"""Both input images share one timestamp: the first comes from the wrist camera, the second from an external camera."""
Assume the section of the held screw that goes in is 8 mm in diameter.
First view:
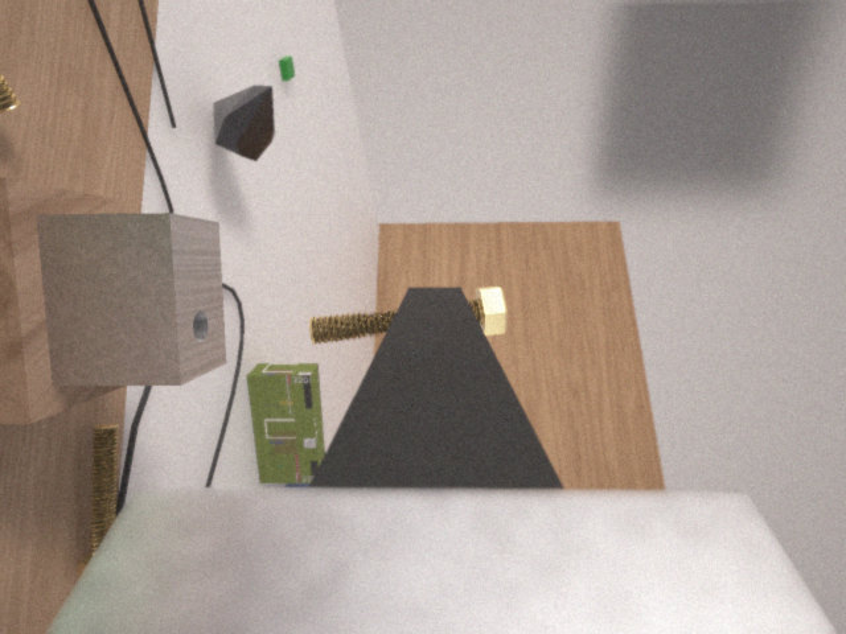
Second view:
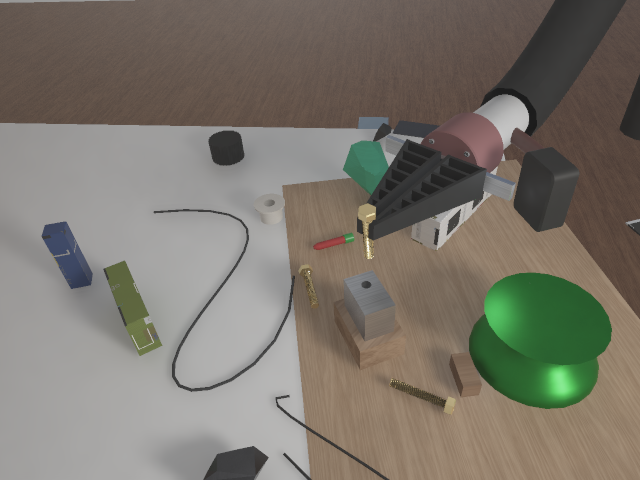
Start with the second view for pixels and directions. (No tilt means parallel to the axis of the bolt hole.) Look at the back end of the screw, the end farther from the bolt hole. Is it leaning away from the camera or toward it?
Toward it
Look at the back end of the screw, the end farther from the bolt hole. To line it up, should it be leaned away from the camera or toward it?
Away
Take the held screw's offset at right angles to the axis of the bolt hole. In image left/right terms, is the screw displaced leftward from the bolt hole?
No
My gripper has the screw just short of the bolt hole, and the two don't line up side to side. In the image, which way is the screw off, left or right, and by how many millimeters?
Right, 1.7 mm
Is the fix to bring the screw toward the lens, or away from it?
Toward the lens, 2.0 mm.
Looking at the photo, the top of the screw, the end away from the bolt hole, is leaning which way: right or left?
left
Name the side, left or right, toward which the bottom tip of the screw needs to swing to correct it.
left
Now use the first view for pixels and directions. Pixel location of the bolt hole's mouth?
[200, 326]
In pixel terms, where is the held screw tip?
[311, 331]
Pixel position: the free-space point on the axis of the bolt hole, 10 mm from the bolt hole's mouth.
[236, 326]
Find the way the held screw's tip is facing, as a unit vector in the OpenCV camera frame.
[-0.99, 0.12, -0.05]
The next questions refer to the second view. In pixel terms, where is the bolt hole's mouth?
[366, 284]
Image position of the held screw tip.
[368, 255]
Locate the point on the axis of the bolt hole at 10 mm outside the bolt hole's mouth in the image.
[366, 276]
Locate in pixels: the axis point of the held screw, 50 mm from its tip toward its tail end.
[367, 212]
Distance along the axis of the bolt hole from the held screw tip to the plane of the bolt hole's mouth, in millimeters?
31.7 mm
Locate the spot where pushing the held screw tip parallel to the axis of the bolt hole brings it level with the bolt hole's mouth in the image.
[368, 283]
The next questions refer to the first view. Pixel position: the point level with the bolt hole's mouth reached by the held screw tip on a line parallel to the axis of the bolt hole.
[196, 331]
